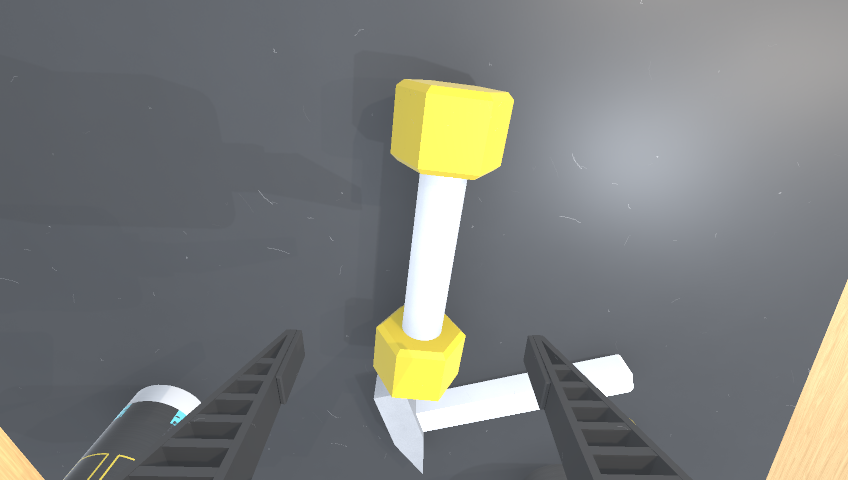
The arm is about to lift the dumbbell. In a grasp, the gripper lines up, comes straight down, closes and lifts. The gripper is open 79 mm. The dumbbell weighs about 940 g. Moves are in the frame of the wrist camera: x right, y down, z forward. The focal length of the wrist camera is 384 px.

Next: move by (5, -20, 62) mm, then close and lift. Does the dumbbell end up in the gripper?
No

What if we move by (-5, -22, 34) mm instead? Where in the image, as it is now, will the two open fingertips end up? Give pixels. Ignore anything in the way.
(317, 271) and (494, 276)

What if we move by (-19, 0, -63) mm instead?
(103, 430) and (515, 438)

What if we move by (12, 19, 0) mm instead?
(338, 394) and (559, 399)

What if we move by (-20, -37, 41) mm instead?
(287, 239) and (458, 244)
